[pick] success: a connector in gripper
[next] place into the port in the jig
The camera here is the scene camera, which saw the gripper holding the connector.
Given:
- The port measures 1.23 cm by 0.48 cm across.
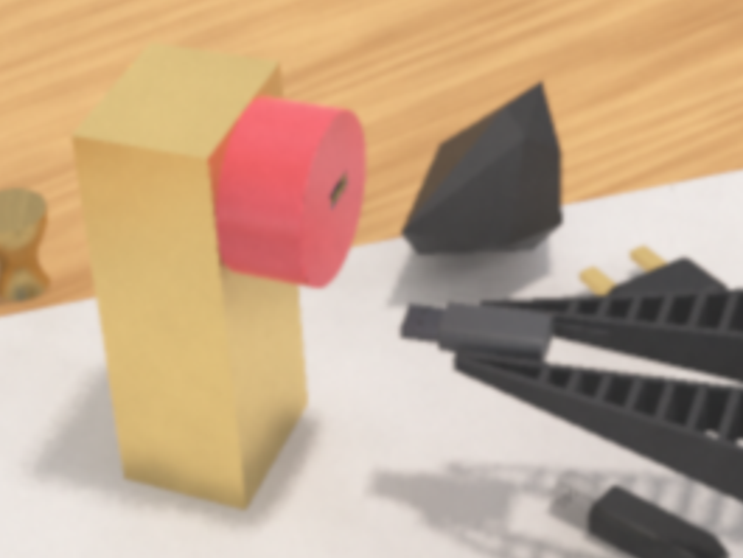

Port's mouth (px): [338, 189]
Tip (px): [404, 320]
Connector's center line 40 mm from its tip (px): [537, 338]
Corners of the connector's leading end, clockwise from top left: [408, 302], [410, 313], [399, 339], [398, 328]
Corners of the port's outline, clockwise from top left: [345, 171], [346, 185], [331, 207], [330, 194]
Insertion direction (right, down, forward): [-0.88, -0.15, 0.46]
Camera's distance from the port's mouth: 57.8 cm
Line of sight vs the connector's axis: 76°
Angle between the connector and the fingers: 4°
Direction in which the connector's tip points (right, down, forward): [-0.90, -0.09, 0.42]
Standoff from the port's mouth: 19.1 mm
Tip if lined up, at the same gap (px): [400, 200]
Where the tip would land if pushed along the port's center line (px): [345, 308]
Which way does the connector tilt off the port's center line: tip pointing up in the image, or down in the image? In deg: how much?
Down, 4°
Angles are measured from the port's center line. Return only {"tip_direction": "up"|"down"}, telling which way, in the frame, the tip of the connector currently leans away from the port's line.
{"tip_direction": "down"}
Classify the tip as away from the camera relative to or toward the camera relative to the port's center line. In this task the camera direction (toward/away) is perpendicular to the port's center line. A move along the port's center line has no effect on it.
Away
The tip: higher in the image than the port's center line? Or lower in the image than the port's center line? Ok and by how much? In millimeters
Lower, 35.0 mm
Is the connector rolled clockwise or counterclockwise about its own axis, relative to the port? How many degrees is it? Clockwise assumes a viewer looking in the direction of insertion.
Unclear from this view: somewhere between 26° clockwise and 7° counterclockwise. A closer look or another angle would help.
